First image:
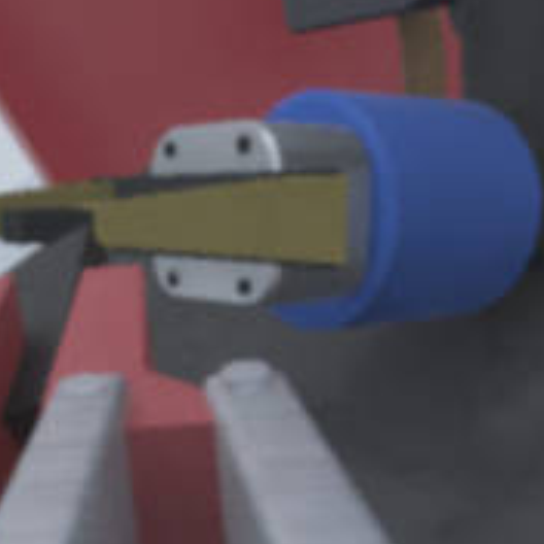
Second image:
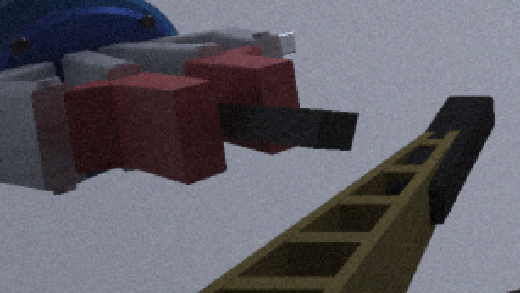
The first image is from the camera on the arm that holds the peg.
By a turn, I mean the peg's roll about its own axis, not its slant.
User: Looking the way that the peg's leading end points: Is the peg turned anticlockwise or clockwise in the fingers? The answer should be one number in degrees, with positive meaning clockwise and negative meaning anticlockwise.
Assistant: -24

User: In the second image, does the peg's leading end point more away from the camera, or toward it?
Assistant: Toward
